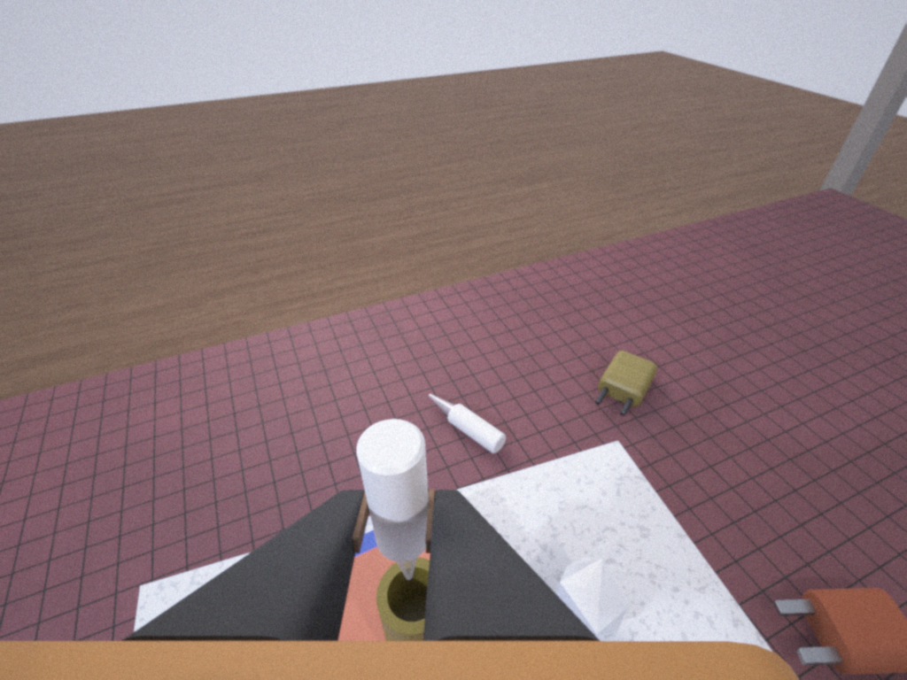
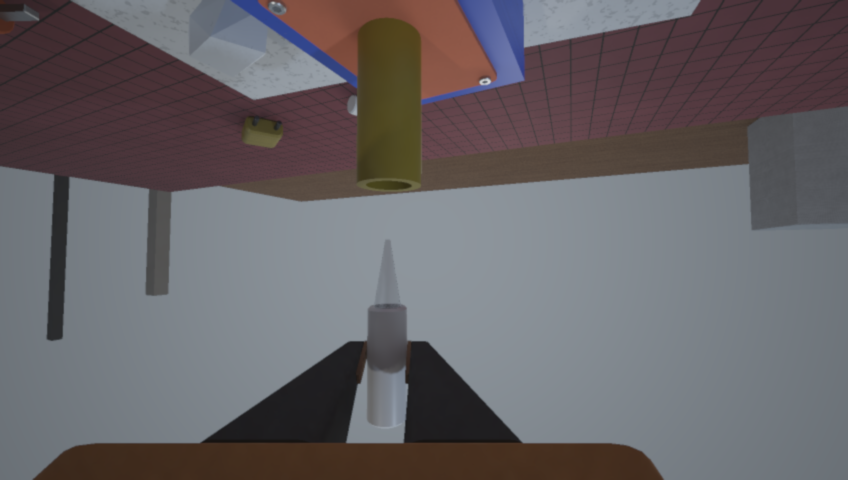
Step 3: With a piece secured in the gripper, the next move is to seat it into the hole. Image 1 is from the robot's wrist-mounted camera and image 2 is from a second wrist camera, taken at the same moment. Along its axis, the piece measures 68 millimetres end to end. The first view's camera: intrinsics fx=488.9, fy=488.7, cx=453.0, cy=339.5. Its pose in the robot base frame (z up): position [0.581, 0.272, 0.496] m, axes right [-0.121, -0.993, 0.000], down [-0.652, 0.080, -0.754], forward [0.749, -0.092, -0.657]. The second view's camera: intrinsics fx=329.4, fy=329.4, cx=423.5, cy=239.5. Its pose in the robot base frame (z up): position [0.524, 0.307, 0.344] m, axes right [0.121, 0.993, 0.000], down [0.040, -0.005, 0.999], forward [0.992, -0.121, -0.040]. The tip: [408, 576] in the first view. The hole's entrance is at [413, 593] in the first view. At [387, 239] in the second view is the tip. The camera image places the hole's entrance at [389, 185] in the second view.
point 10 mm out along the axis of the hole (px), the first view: [411, 581]
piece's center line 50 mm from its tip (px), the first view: [396, 488]
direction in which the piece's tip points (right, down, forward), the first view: [0.00, 0.75, 0.66]
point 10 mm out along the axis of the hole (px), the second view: [389, 210]
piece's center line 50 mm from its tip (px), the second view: [387, 370]
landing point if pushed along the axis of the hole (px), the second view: [388, 183]
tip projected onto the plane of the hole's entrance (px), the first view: [412, 604]

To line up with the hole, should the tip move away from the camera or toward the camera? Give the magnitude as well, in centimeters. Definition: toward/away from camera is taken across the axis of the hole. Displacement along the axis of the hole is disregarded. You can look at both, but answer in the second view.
away, 0.34 cm

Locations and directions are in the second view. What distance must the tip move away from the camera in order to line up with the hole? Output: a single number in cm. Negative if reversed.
0.34
